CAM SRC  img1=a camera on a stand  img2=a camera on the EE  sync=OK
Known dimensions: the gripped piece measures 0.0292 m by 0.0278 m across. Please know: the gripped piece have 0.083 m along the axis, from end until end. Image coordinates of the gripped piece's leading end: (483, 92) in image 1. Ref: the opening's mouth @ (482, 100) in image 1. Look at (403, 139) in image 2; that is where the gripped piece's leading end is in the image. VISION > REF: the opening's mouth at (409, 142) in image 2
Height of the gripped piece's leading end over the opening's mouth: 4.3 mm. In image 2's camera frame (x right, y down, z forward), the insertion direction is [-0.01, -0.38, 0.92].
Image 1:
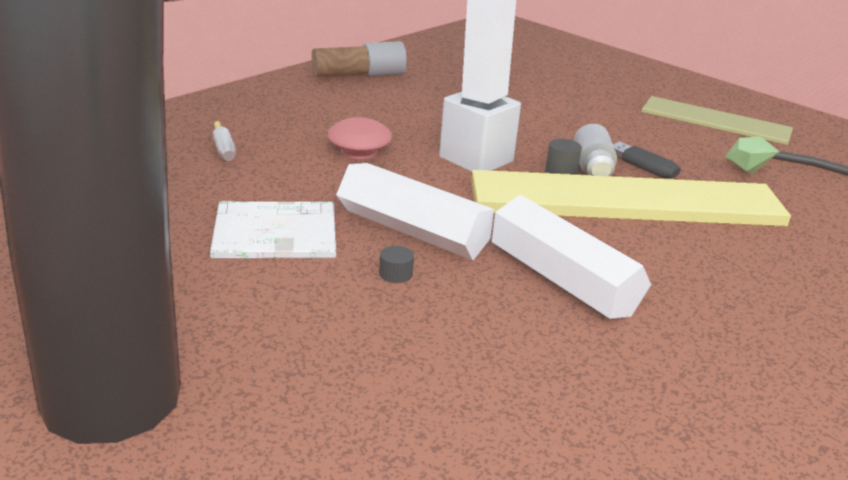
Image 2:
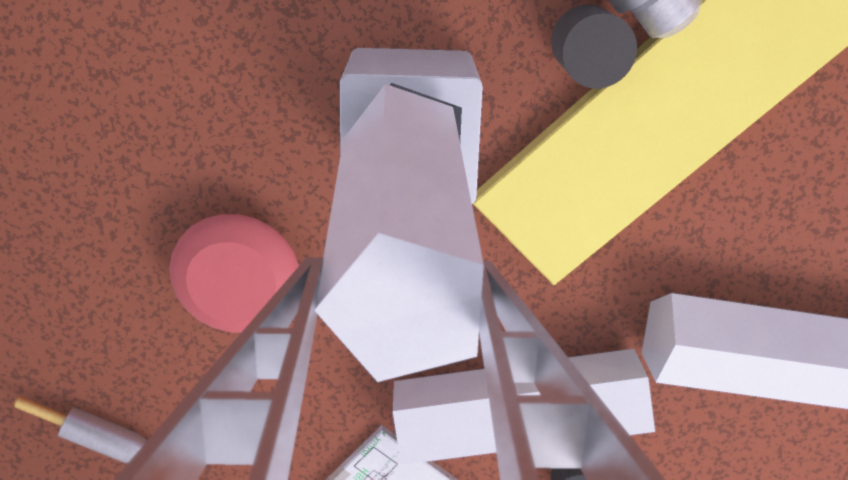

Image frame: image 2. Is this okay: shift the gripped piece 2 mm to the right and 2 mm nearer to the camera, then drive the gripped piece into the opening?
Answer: No. That move goes the wrong way. Swing the gripped piece's tail end 4 degrees nearer to the camera, pivoting on its tip. Move the gripped piece 2 mm to the right and 2 mm further from the camera. Then slide it straight in.
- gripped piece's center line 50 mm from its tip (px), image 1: (488, 15)
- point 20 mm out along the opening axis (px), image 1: (485, 70)
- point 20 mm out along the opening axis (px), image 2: (409, 165)
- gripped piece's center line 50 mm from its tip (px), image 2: (404, 225)
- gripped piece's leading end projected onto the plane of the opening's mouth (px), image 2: (403, 135)
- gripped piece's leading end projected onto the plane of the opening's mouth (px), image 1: (482, 99)

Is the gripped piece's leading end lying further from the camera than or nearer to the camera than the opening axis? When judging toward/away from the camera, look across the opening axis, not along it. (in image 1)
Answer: further

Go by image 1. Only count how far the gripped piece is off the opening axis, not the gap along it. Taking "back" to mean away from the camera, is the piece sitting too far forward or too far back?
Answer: too far back
